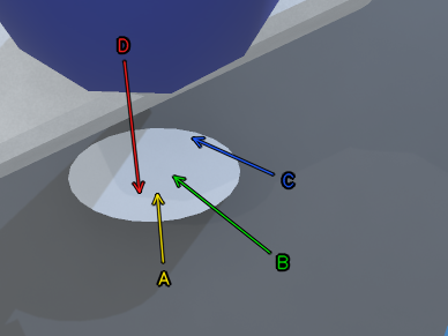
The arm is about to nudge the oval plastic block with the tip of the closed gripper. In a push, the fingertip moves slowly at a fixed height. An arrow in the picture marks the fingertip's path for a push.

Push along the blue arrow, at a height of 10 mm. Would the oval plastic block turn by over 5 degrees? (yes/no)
yes

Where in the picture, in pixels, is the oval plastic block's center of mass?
[155, 176]

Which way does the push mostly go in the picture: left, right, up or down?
left

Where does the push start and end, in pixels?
From [273, 174] to [193, 138]
